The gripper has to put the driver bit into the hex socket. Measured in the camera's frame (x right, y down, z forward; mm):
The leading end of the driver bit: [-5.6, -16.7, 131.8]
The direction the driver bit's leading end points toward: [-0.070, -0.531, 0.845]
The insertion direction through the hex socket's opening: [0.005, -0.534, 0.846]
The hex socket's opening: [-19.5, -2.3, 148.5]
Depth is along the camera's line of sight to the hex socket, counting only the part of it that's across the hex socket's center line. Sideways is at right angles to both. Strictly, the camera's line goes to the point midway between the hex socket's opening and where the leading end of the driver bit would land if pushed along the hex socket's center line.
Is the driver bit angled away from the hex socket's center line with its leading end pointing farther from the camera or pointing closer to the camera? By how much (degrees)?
farther, 1.0 degrees

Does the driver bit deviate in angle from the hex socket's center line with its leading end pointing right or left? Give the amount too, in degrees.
left, 4.2 degrees

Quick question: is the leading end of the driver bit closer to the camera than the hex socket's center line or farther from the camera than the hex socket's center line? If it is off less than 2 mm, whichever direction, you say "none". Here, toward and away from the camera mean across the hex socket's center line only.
closer

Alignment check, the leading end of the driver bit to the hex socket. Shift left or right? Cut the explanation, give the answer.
left
